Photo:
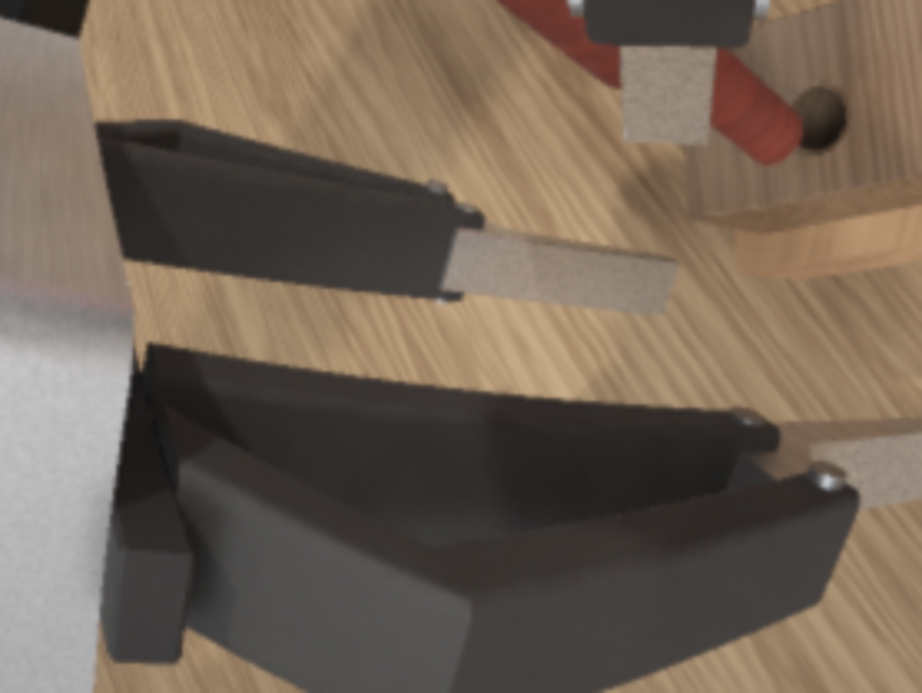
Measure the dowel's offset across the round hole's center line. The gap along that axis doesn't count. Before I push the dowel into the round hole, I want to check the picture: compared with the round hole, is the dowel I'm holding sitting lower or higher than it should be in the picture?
lower

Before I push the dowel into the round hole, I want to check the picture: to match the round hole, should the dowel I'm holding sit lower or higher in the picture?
higher

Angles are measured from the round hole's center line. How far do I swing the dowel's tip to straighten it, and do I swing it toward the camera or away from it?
13°, away from the camera

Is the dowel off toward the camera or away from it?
away

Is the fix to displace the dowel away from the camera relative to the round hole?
No

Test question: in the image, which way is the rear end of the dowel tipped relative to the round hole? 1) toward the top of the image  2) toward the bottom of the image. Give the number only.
1

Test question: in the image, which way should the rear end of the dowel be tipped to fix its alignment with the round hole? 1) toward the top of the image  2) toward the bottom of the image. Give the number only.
2

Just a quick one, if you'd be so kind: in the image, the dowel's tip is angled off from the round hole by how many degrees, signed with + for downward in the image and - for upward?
+14°
